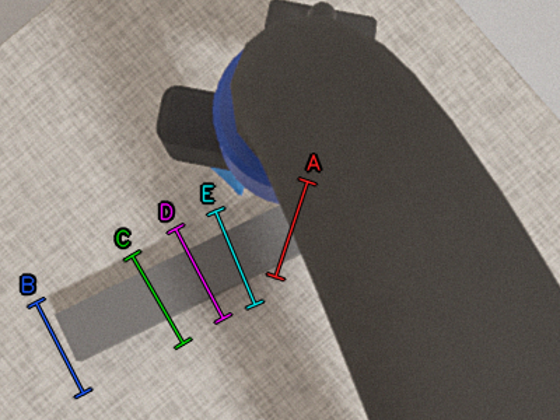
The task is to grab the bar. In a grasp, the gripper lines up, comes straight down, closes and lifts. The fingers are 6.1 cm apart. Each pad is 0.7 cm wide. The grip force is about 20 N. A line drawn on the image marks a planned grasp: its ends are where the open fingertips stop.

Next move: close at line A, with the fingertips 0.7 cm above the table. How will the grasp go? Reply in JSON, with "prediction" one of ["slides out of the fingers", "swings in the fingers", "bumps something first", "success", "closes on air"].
{"prediction": "slides out of the fingers"}
